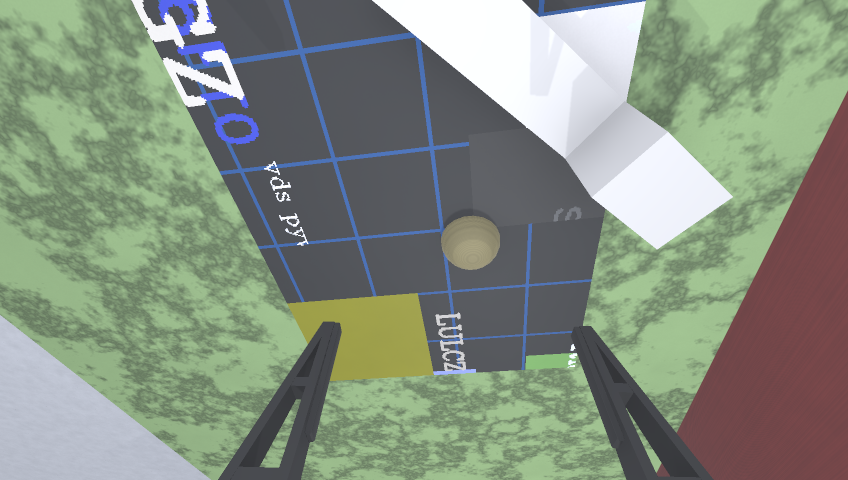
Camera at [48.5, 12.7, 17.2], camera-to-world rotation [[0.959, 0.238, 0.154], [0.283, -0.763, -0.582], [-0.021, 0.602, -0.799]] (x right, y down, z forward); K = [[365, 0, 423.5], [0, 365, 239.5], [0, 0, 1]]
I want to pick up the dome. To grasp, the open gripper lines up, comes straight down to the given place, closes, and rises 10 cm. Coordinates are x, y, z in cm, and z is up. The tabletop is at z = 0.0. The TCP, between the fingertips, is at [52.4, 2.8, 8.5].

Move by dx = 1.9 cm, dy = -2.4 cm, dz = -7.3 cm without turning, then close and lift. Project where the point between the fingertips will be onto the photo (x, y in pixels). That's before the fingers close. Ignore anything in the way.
[467, 258]

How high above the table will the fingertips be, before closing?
1.1 cm

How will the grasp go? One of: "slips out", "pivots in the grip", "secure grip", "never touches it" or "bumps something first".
slips out

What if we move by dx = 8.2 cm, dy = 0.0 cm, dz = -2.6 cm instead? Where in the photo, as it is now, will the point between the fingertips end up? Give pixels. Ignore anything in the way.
[623, 319]

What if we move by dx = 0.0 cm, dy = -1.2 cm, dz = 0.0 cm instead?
[445, 347]
